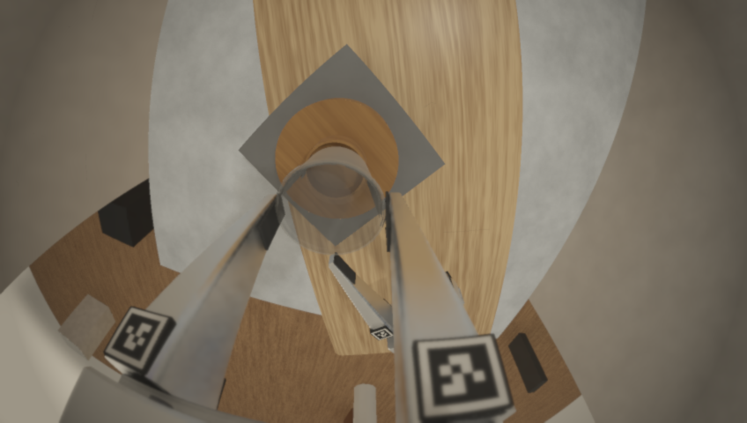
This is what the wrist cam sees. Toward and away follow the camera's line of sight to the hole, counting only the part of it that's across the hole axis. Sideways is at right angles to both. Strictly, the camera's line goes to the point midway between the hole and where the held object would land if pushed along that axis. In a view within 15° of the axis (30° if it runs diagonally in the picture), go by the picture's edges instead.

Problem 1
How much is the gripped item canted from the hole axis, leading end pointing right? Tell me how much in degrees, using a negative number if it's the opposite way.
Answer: -3
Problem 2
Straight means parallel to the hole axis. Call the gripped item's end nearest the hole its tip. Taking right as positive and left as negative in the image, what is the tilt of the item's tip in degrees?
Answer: -3°
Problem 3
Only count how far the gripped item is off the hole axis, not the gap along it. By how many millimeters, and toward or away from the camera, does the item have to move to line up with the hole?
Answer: 7 mm away from the camera.
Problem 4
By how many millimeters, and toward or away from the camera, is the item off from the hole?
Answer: 7 mm toward the camera.
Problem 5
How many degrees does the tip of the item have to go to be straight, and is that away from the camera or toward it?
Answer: 6°, away from the camera
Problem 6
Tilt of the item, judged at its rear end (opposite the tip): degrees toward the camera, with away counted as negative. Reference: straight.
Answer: -6°
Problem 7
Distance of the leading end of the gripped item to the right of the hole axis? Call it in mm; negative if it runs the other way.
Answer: 2
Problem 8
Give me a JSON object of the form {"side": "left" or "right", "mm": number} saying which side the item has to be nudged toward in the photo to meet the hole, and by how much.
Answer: {"side": "left", "mm": 2}
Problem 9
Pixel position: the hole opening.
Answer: [334, 170]
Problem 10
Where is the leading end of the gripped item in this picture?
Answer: [336, 177]
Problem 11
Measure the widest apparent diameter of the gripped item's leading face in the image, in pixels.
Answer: 65
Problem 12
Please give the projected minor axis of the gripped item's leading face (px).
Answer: 58
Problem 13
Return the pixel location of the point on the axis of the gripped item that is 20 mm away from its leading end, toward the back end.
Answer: [332, 195]
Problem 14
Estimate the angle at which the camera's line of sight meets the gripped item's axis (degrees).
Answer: 27
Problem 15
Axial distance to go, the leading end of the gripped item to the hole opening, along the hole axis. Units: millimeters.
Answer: 29 mm
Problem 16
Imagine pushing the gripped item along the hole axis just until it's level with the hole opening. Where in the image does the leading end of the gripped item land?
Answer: [341, 162]
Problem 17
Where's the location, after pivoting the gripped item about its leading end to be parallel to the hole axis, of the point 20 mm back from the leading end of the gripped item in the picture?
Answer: [332, 191]
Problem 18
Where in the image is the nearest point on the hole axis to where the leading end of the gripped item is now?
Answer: [329, 186]
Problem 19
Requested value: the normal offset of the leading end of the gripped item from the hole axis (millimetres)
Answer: 7
